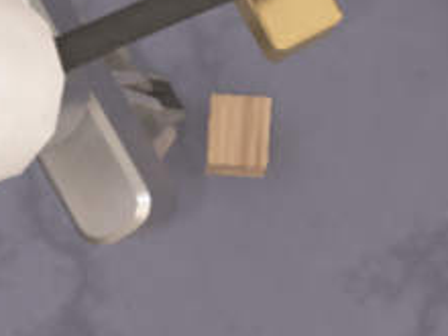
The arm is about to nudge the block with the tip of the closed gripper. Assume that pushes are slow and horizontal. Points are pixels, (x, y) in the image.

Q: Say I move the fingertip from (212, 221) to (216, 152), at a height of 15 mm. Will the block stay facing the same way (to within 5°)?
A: No.
